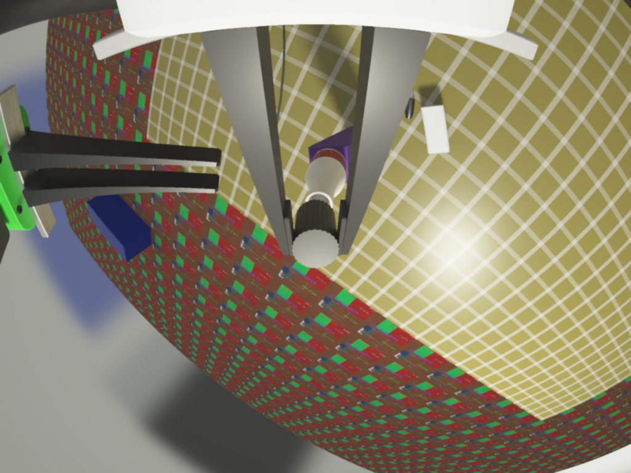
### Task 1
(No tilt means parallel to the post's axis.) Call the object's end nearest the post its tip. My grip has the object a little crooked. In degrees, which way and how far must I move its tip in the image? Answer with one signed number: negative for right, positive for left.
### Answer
-7°

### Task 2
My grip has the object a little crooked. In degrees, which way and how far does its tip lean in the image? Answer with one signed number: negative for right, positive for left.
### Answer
7°

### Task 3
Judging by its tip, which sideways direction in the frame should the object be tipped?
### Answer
Right
